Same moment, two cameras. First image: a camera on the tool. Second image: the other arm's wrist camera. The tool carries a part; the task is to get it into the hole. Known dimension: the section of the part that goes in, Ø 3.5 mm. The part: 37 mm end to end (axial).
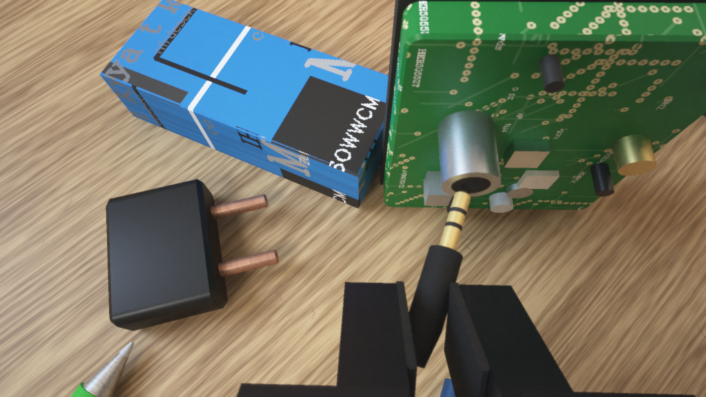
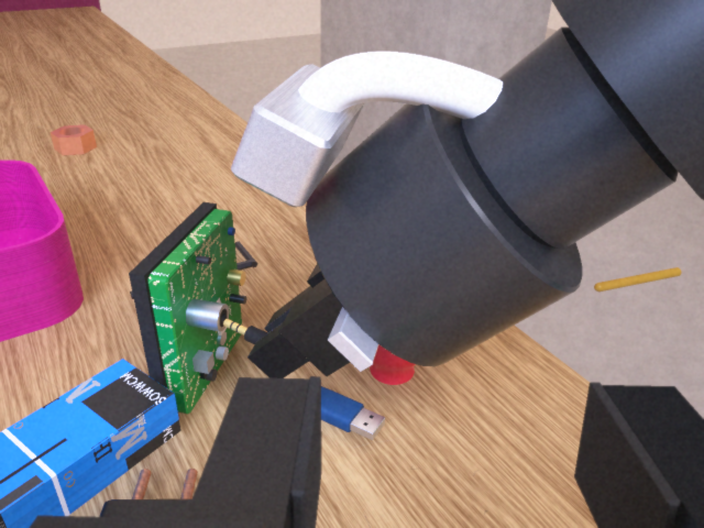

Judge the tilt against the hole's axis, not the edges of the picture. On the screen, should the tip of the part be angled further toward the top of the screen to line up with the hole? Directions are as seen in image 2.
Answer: No

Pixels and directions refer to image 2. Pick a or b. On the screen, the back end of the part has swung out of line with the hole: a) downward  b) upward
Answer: a

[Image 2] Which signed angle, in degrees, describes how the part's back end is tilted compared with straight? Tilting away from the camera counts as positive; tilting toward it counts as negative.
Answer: -15°

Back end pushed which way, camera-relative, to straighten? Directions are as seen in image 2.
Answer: Away from the camera.

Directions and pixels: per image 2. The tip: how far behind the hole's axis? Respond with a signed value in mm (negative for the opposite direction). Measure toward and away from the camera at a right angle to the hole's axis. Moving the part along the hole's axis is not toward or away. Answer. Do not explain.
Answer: 0
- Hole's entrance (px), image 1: (470, 185)
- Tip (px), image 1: (463, 194)
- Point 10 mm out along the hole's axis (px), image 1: (474, 229)
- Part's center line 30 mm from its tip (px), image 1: (423, 328)
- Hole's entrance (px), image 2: (223, 317)
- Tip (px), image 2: (225, 322)
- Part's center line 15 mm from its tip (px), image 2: (251, 334)
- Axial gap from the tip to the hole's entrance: 2 mm
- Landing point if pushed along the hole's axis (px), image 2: (222, 321)
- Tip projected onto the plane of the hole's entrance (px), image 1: (462, 187)
